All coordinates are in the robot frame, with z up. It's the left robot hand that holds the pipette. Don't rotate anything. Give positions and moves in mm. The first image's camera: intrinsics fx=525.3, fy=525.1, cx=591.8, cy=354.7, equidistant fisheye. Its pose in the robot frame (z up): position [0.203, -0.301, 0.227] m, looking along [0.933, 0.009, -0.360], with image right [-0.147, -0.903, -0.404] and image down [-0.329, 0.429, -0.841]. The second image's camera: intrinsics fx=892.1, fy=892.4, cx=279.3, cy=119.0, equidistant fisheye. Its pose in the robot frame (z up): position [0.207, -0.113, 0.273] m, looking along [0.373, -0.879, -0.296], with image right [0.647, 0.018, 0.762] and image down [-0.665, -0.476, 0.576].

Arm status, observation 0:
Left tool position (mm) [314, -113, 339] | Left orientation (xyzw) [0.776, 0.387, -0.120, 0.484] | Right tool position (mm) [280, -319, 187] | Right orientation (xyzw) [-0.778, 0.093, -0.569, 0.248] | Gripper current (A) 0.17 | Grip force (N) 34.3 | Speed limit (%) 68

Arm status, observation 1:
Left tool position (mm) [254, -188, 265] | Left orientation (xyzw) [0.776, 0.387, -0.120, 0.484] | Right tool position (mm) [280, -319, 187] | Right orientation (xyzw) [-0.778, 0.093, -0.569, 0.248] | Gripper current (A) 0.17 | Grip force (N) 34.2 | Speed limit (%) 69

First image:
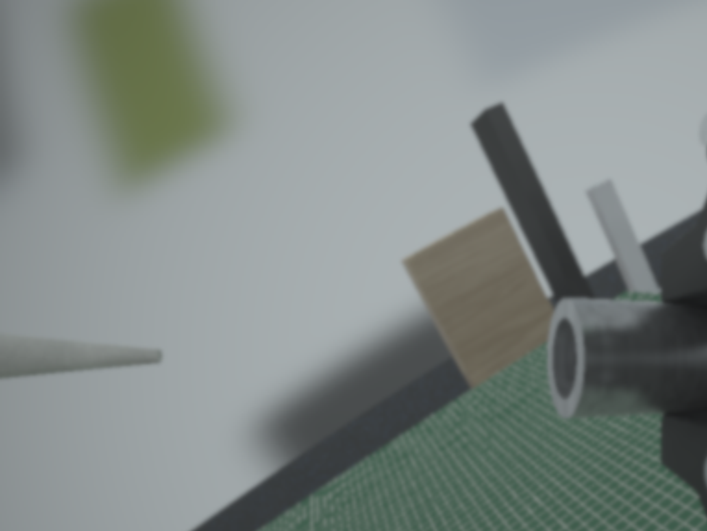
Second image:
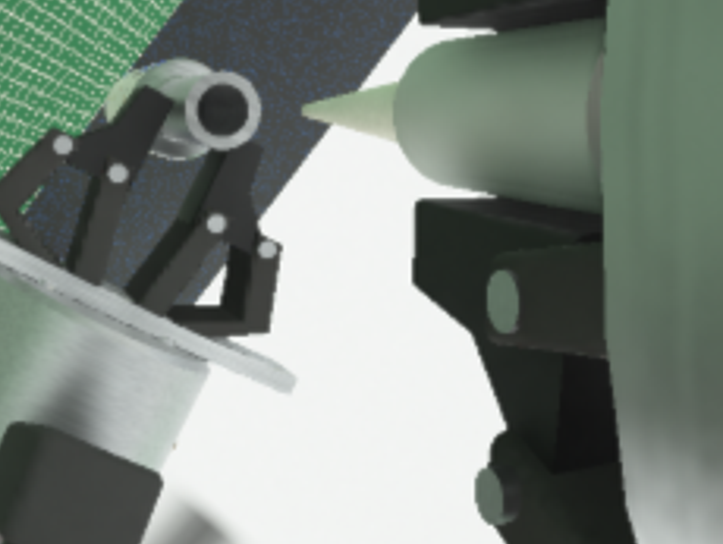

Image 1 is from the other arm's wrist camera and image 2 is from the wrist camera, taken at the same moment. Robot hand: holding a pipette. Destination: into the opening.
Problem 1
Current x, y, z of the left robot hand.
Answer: [254, -188, 265]

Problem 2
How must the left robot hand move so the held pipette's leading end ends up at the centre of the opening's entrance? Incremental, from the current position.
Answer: [11, -53, -32]

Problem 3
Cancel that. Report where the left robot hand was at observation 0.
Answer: [314, -113, 339]

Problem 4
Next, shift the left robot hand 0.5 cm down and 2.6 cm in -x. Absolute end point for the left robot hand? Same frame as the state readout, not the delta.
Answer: [228, -188, 260]
